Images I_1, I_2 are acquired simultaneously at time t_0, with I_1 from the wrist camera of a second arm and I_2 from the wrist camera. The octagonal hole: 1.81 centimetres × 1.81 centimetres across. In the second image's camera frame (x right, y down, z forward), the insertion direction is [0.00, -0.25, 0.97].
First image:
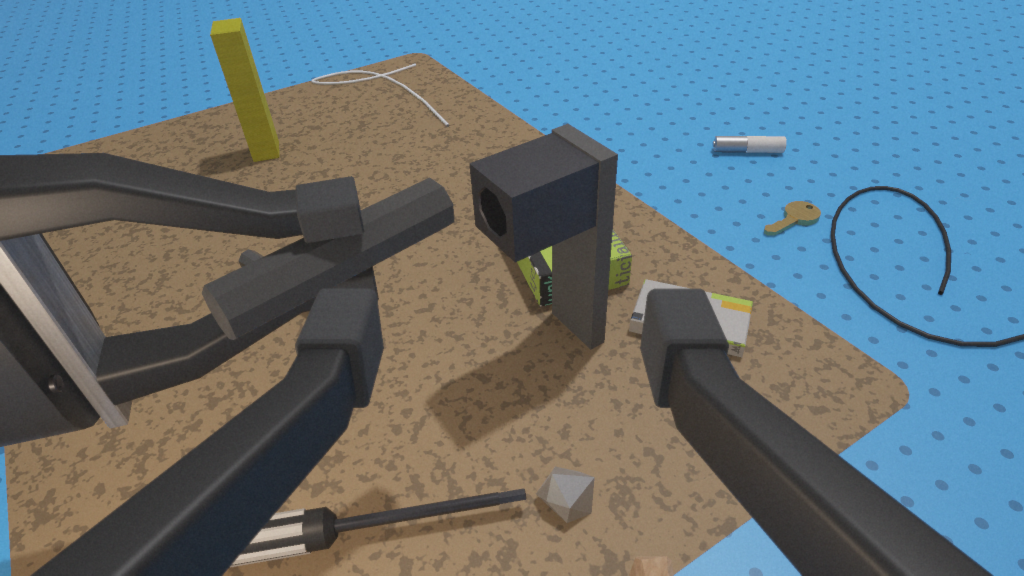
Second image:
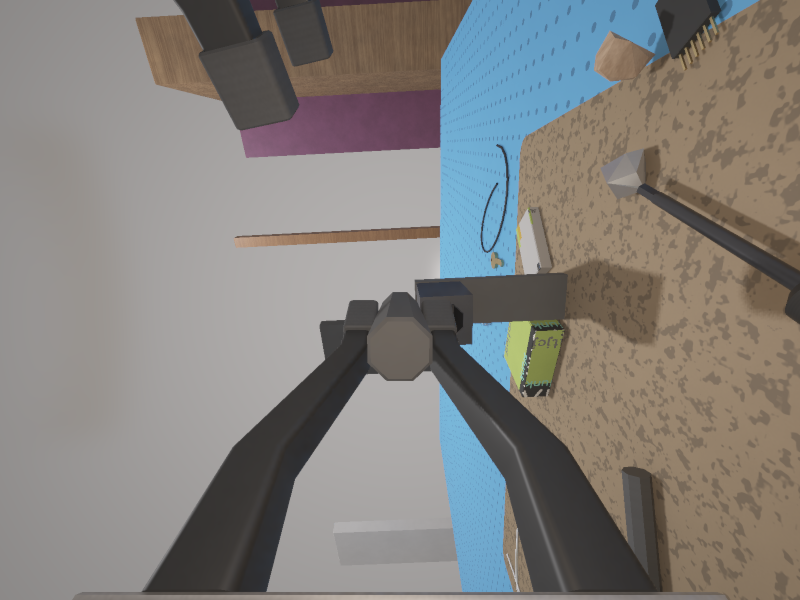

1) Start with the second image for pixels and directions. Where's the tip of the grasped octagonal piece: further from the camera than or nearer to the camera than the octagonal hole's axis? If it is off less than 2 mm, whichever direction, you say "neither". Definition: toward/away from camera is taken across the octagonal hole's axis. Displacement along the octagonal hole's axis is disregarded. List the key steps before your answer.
The second image: tip at (400, 308), octagonal hole at (446, 321)
The first image: tip at (440, 201), octagonal hole at (492, 213)
Let g be the gap along the axis, d the offset away from the second image's camera, and s the offset to the right in the second image
s ≈ -21.1 mm
In the second image it looks -13.8 mm out along the axis: 0.34 g + 0.93 d + 0.16 s = -13.8
In the first image it looks 13.8 mm out along the axis: 0.91 g + 0.37 d + 0.18 s = 13.8
Solving: g = 28.1 mm, d = -21.5 mm
=> Nearer
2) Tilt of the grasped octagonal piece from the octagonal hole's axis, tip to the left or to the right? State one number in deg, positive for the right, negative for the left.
-2
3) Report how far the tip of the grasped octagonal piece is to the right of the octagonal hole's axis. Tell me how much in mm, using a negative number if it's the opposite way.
-21.1
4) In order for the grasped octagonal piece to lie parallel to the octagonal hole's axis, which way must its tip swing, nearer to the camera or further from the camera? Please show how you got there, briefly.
If it were straight, the grasped octagonal piece would be seen about 16° from end-on
It's seen about 8° from end-on
Its tail end leans 16 - 8 = 8° nearer to the camera, so its tip points further from the camera
=> Nearer
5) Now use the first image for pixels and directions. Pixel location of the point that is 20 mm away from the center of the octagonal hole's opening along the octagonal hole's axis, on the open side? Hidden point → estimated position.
(445, 232)
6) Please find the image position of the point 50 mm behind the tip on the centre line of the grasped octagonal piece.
(297, 273)
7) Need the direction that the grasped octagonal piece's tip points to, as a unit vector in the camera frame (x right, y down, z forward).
[0.75, -0.47, 0.48]
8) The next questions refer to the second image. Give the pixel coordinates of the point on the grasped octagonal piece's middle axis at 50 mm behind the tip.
(399, 330)
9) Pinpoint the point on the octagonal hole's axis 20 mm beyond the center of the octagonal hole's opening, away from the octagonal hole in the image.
(452, 333)
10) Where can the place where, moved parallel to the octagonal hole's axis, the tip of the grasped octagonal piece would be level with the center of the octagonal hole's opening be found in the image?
(399, 294)
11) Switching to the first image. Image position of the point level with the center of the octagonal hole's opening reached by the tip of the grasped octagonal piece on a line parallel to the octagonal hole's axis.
(513, 173)
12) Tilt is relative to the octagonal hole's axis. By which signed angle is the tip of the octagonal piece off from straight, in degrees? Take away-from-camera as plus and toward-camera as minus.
+6°
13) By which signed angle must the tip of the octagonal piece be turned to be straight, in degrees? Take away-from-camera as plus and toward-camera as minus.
-6°
